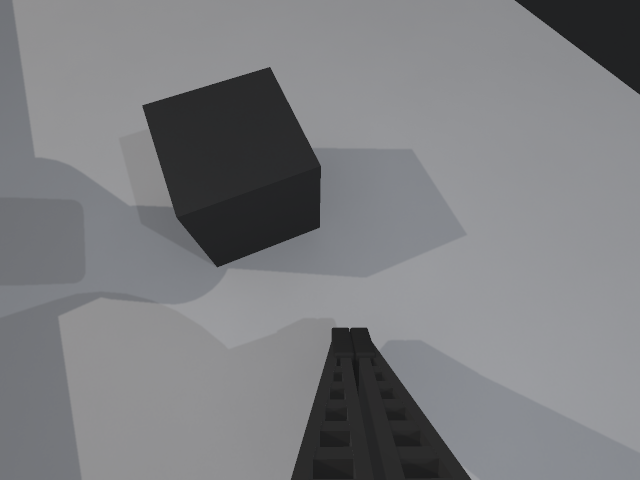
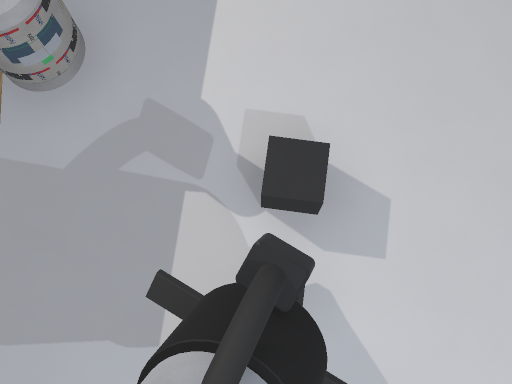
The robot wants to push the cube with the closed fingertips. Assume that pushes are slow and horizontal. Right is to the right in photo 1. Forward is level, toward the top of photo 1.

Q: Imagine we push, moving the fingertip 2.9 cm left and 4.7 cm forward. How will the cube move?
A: It slides along with almost no turn.

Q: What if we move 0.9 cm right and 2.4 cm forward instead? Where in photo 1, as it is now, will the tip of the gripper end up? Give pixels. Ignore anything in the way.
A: [373, 277]

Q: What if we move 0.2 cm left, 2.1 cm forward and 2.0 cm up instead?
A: [347, 267]

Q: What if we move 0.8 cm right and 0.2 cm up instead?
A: [377, 354]

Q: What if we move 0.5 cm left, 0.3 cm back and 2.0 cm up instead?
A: [334, 361]
